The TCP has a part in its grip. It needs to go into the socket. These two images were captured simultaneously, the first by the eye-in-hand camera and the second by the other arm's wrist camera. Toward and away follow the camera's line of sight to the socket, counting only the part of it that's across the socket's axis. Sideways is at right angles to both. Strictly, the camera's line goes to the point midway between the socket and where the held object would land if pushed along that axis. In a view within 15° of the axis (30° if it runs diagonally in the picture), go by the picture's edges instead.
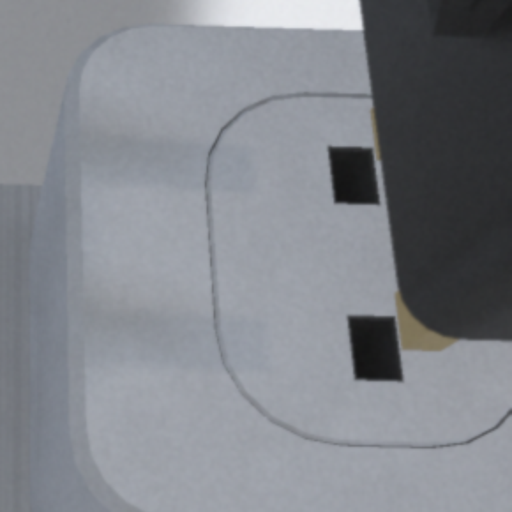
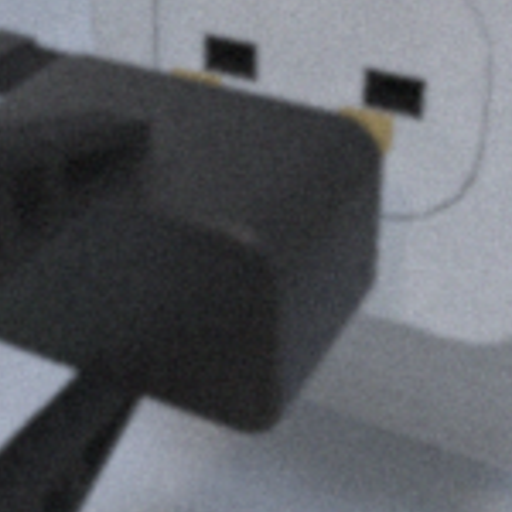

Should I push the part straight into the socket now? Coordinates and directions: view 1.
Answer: Yes. It's lined up and straight, so guide it straight in.
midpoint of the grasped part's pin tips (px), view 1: (401, 227)
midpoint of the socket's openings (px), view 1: (363, 258)
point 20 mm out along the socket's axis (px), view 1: (458, 171)
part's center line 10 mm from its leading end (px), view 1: (451, 181)
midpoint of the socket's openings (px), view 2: (309, 75)
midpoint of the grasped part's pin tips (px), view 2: (281, 103)
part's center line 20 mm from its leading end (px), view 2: (201, 181)
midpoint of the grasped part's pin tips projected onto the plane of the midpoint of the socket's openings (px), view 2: (311, 75)
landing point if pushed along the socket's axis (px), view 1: (364, 261)
